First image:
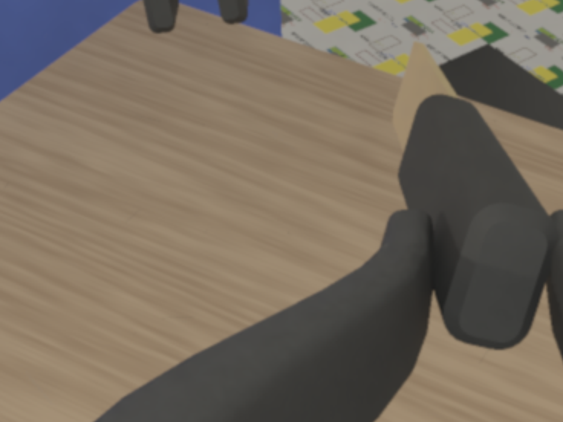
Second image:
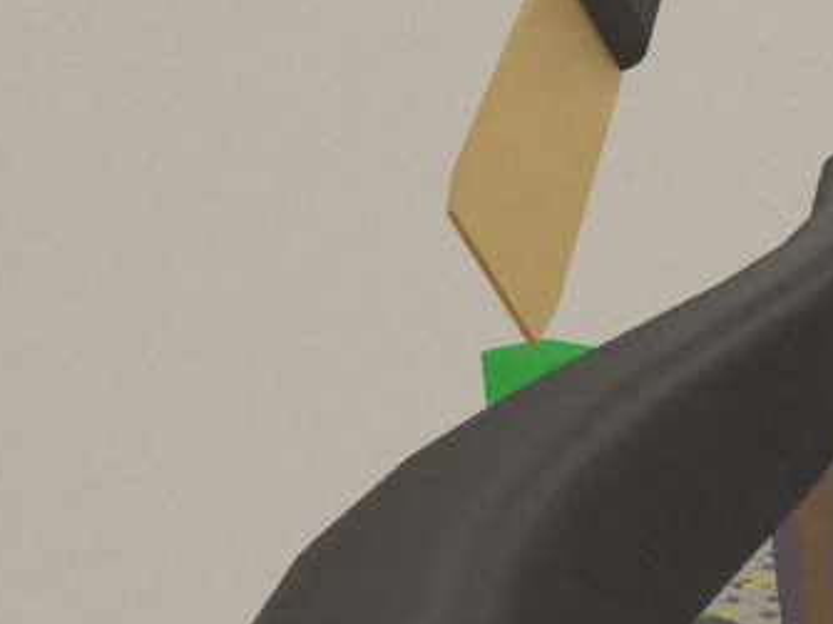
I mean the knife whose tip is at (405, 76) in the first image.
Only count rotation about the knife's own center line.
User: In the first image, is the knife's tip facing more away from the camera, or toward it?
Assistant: away
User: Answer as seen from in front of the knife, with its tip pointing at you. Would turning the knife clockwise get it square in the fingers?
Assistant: yes
